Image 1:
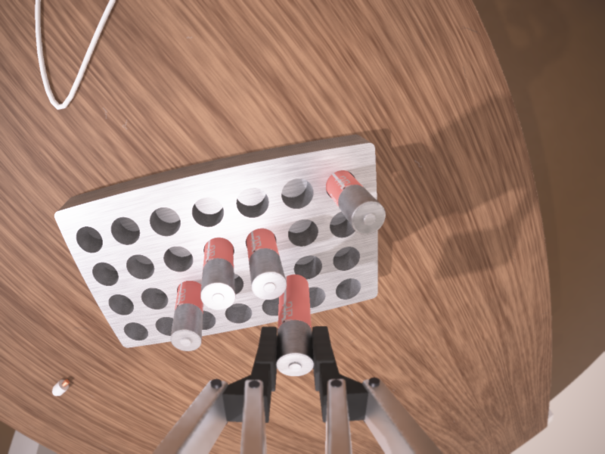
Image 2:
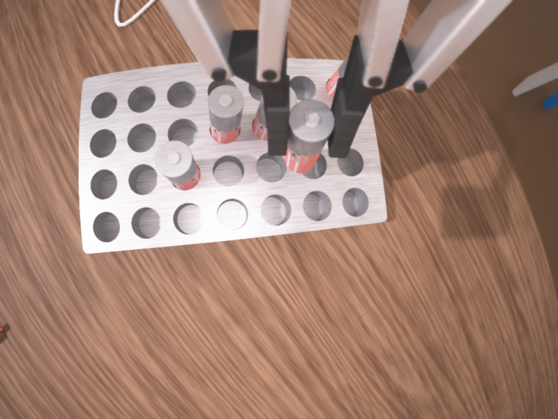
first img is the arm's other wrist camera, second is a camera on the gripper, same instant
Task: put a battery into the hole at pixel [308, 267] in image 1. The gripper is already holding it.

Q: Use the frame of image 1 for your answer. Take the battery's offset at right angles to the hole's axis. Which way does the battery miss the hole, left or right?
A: left
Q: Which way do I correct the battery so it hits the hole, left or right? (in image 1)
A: right
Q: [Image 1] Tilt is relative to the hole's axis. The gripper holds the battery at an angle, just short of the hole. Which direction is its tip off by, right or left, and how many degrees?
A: Right, 9 degrees
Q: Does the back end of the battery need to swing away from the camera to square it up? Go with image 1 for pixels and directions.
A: Yes
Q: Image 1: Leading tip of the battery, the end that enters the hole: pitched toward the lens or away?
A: Away
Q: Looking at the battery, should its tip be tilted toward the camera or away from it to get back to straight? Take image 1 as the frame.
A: toward
